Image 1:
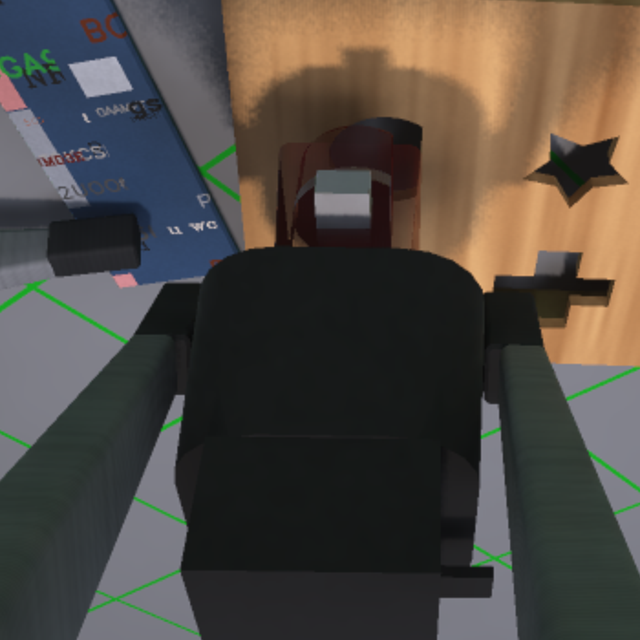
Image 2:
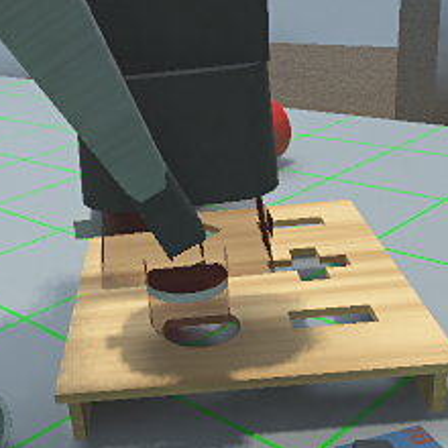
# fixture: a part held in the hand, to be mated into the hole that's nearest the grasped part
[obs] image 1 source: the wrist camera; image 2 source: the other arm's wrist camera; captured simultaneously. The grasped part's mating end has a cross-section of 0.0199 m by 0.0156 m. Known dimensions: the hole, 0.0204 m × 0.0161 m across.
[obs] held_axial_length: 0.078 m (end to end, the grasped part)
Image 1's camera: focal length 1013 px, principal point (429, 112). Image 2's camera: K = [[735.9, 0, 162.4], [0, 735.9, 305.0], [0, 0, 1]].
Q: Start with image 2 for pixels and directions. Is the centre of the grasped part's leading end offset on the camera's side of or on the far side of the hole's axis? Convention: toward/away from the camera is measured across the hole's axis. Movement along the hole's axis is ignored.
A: Camera's side

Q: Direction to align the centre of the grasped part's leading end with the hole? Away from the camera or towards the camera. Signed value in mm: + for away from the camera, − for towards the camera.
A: 4.5
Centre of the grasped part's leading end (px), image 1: (359, 166)
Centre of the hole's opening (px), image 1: (386, 160)
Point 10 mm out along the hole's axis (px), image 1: (384, 202)
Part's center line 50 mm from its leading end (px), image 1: (338, 429)
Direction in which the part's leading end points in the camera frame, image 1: [0.00, -0.66, 0.75]
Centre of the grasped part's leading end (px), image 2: (190, 321)
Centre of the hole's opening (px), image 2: (201, 327)
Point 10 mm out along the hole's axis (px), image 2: (198, 292)
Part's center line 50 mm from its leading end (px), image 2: (173, 121)
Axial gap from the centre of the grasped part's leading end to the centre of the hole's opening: 4.4 mm
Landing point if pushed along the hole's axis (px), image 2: (191, 336)
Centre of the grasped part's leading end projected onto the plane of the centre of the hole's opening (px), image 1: (361, 149)
